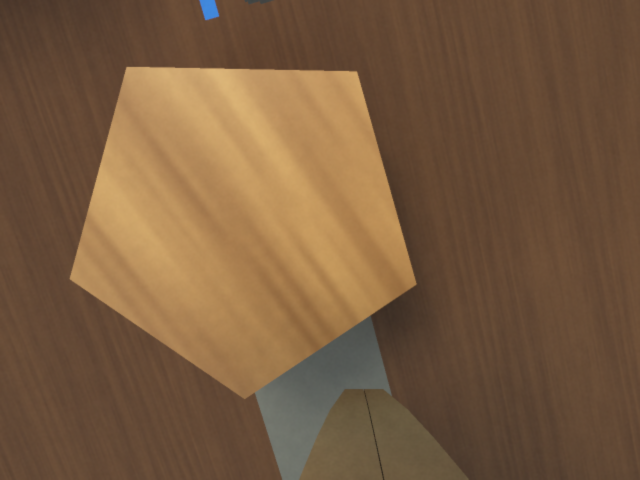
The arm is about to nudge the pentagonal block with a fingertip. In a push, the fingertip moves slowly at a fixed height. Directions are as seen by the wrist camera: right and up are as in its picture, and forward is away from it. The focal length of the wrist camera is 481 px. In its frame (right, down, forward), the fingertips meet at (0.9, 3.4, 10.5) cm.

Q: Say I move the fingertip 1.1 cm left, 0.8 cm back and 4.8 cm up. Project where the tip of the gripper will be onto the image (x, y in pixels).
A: (313, 172)

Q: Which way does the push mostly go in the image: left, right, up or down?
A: up

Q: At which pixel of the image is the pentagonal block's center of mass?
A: (257, 213)

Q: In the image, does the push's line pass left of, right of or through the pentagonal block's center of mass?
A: Right of it

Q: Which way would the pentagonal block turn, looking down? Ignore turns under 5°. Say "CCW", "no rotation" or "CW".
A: CCW

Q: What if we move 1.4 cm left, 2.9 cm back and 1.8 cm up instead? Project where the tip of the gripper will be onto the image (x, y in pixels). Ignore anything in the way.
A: (292, 339)

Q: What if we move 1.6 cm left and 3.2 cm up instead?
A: (290, 249)

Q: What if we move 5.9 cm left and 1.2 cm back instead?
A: (61, 418)

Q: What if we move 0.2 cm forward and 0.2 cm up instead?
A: (362, 385)
